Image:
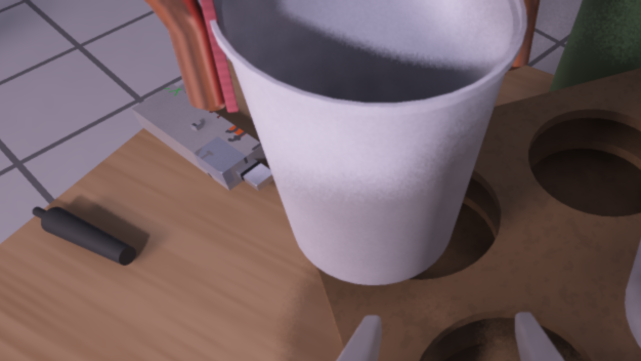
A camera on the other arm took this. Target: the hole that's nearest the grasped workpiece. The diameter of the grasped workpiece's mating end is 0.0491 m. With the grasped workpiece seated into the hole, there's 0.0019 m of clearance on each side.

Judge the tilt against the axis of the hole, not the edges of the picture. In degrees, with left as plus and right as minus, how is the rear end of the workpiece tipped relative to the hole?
-6°

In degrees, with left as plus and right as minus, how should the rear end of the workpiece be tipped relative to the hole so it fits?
+6°

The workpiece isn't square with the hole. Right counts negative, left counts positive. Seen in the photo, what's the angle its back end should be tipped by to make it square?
6°

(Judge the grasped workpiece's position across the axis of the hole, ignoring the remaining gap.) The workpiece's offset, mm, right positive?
-15.2 mm

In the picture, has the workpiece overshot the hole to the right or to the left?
It has overshot to the left.

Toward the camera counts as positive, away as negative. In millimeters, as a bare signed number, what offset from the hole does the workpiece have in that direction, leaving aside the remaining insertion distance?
7.2

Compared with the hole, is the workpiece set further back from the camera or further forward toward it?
Further forward

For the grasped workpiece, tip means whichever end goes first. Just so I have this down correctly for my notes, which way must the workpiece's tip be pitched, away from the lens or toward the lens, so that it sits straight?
Toward

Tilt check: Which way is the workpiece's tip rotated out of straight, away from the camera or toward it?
The tip is rotated 2° away from the camera.
